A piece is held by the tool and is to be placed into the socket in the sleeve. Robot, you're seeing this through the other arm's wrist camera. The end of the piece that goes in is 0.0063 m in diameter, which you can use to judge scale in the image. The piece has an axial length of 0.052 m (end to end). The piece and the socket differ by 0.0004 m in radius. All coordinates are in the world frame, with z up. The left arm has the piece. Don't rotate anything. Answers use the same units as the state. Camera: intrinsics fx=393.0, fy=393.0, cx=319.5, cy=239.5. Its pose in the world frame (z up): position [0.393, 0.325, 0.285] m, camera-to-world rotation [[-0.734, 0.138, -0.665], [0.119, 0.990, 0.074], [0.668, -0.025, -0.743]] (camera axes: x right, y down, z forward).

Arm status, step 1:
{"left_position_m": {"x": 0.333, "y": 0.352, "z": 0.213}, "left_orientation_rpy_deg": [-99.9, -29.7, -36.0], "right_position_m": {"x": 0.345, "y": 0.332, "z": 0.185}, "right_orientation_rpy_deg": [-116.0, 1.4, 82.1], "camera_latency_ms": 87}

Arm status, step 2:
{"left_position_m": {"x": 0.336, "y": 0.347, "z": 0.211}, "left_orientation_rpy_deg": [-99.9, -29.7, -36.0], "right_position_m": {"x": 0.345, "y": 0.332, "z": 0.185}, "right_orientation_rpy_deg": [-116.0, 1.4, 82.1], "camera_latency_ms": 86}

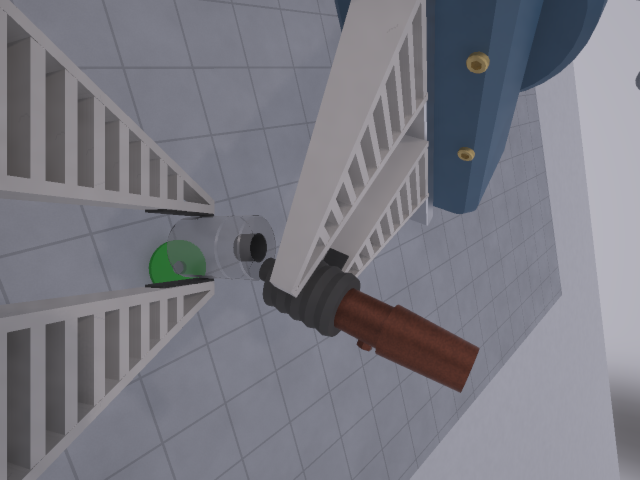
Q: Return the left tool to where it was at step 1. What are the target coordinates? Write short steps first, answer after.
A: Now at {"x": 0.336, "y": 0.347, "z": 0.211}
Move by {"x": -0.003, "y": 0.005, "z": 0.002}
x: 0.336 - 0.003 = 0.333
y: 0.347 + 0.005 = 0.352
z: 0.211 + 0.002 = 0.213
So: {"x": 0.333, "y": 0.352, "z": 0.213}

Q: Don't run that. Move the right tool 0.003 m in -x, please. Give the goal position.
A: {"x": 0.342, "y": 0.332, "z": 0.185}
